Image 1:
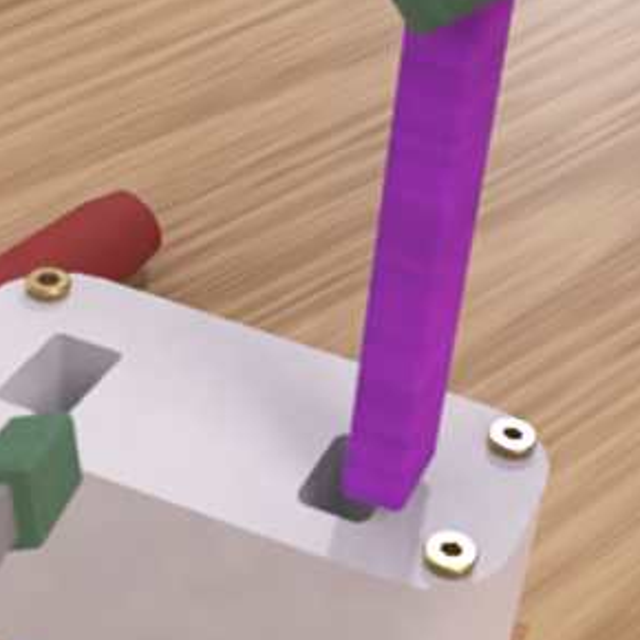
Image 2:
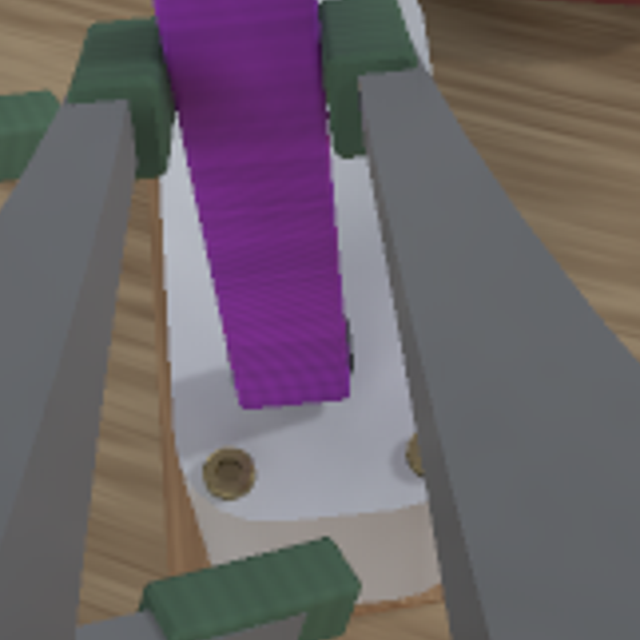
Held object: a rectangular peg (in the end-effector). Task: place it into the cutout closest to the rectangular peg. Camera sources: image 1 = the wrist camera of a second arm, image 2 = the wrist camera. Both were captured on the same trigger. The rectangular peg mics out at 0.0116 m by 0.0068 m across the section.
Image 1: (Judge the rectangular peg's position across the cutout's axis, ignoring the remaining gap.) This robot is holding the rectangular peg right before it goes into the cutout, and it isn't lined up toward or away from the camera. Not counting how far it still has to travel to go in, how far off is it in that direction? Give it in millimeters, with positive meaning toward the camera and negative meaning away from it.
+1 mm
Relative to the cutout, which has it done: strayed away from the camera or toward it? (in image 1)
toward
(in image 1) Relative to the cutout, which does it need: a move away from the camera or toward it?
away
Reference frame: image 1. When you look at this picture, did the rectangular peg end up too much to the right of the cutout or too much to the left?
right
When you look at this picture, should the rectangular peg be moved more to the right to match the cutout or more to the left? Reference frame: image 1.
left
